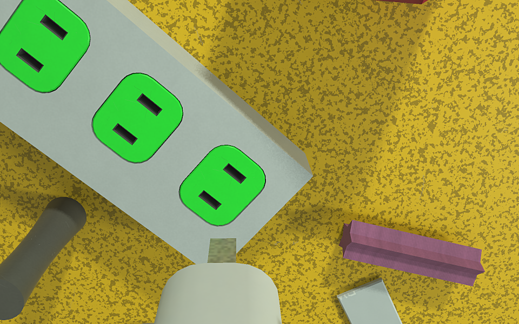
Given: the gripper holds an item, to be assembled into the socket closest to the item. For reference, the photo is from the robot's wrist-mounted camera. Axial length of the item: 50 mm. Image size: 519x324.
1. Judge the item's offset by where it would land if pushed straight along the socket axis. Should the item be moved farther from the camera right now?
No

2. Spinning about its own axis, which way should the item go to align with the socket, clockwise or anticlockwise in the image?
It should go clockwise.

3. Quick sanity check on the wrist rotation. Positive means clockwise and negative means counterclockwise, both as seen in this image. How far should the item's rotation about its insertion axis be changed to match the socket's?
41°

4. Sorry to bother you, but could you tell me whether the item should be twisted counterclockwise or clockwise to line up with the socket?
Clockwise

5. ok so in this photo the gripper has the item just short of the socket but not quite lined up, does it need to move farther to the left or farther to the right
farther to the left

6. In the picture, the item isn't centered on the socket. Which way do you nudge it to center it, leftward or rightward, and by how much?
Leftward, 3 mm
